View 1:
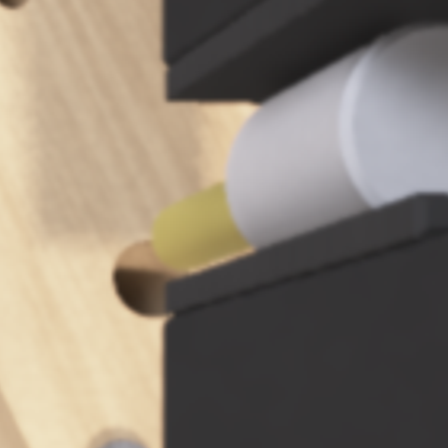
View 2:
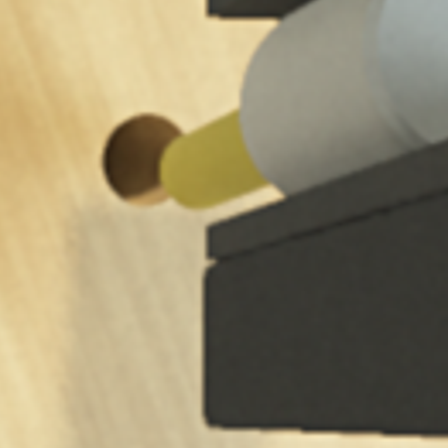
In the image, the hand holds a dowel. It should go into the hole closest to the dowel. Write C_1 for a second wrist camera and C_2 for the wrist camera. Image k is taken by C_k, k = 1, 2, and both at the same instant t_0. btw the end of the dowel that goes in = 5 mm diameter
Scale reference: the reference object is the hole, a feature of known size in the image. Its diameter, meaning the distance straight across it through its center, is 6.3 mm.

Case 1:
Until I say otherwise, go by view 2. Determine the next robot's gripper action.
Swing the dowel's back end 10 degrees down in the image, pivoting on its tip. Move the dowel 1 mm toward the camera. Then slide it straight in.
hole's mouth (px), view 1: (151, 279)
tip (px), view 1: (184, 236)
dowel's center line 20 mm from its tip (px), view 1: (292, 191)
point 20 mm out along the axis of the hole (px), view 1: (244, 191)
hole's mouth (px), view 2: (146, 160)
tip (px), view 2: (198, 171)
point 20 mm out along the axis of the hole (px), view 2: (248, 172)
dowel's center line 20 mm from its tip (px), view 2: (316, 119)
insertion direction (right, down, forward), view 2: [-0.14, -0.18, 0.97]
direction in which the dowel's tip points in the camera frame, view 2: [-0.14, 0.00, 0.99]
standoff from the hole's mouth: 9 mm
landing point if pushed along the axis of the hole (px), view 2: (153, 165)
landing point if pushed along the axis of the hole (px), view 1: (144, 274)
